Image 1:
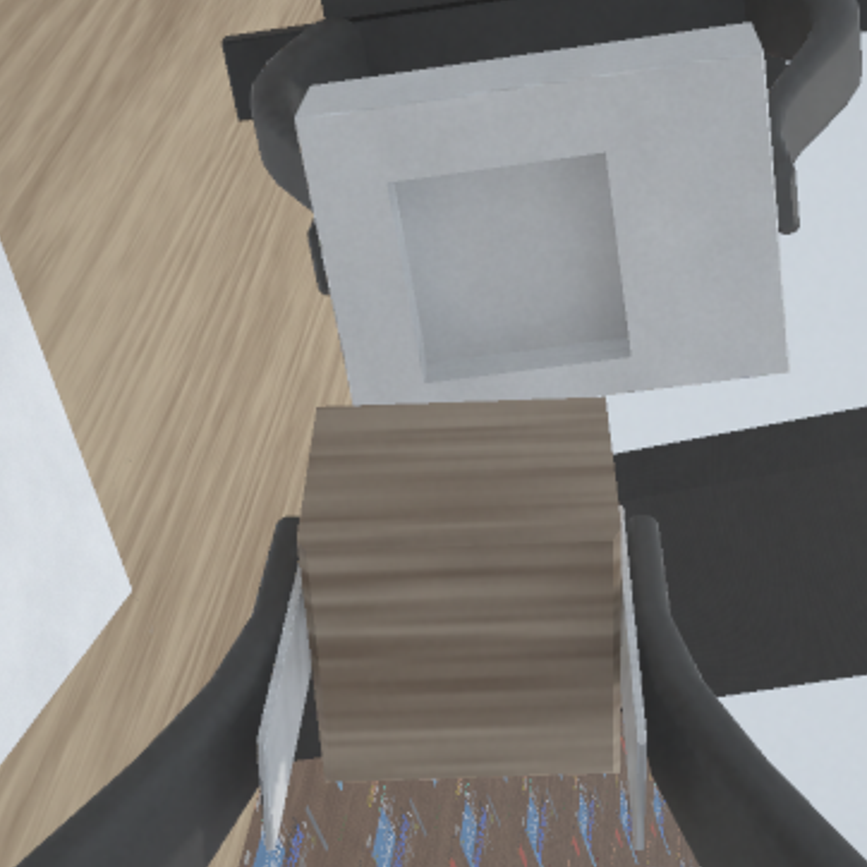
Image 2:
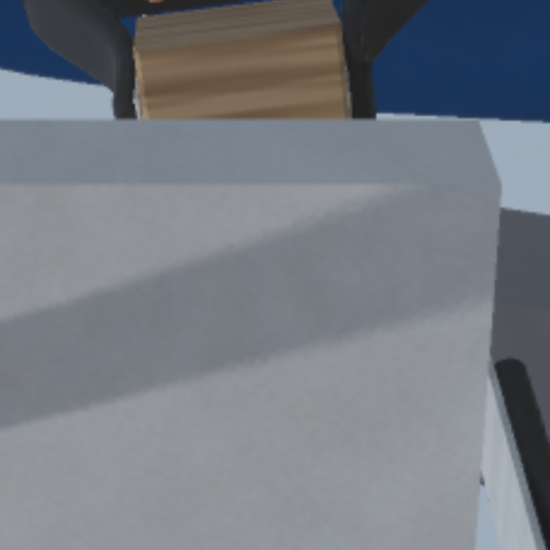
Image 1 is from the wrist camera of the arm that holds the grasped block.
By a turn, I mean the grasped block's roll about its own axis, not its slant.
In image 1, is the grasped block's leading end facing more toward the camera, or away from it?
Away
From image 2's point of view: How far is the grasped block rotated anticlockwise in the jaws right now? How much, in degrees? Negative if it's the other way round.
-1.3
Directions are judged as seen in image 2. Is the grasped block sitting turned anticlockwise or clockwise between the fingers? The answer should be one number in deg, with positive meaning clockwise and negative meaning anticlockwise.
1.3
